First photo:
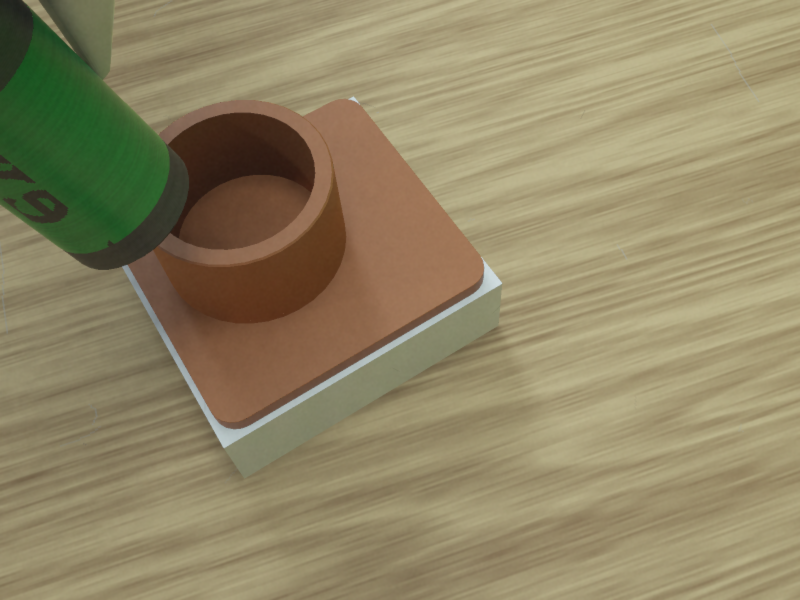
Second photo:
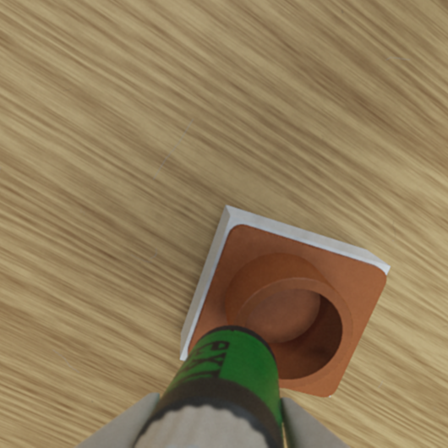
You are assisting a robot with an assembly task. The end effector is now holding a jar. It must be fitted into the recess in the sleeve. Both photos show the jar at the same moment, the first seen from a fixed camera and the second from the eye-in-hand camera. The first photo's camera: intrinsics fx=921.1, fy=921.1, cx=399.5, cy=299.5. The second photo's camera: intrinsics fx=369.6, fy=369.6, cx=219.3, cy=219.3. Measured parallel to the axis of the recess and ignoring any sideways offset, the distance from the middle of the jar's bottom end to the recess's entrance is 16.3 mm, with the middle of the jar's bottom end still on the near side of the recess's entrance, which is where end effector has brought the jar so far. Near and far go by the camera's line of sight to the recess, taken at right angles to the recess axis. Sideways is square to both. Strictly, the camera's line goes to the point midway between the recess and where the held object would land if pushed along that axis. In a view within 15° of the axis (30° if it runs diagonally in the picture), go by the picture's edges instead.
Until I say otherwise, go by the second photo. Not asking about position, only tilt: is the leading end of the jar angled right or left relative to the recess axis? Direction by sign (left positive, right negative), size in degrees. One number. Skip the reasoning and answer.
-5.9
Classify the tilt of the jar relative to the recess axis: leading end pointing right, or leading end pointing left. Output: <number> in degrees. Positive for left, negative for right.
-5.9
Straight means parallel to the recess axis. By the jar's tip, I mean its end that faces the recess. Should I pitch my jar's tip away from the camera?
No.
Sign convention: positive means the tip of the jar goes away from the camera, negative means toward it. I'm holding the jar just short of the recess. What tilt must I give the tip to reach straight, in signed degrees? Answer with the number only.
-18.9
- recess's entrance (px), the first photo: (232, 178)
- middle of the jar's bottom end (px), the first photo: (133, 212)
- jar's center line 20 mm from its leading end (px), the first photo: (67, 155)
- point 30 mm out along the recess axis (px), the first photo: (199, 89)
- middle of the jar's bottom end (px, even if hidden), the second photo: (232, 368)
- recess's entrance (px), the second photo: (293, 335)
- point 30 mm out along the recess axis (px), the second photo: (320, 391)
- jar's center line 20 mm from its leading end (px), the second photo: (226, 394)
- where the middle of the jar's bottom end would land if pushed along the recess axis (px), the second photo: (227, 340)
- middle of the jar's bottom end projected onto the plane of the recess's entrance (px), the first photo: (156, 253)
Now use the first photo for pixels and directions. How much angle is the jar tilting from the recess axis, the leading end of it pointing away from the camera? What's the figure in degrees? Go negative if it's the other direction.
-10.0
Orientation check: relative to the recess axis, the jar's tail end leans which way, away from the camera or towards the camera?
away
